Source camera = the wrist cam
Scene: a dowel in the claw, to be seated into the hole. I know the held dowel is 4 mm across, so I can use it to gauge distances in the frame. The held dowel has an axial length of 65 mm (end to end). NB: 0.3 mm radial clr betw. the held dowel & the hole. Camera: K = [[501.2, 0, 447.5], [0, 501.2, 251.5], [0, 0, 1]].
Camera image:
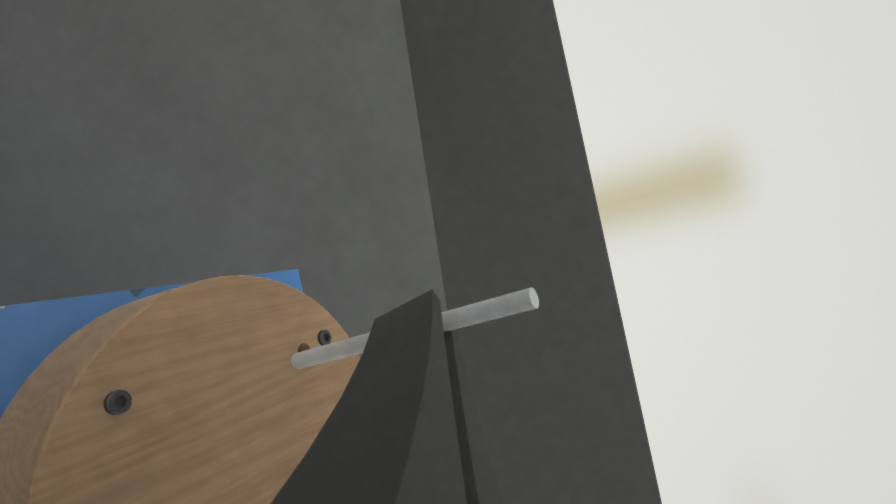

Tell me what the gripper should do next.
Swing the dowel's back end 4 degrees down in the image and 2 degrees farther from the camera, pivoting on its tip. Shift the dowel 1.9 mm up in the image and 2.9 mm farther from the camera. Then push it straight in.

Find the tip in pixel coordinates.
[297, 361]

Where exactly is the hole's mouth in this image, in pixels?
[304, 352]

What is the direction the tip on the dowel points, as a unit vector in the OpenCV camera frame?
[-0.82, 0.29, 0.49]

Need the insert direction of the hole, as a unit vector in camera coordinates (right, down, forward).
[-0.86, 0.22, 0.46]

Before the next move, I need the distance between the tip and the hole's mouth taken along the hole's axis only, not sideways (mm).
0.3

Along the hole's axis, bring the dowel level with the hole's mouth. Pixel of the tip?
[296, 361]
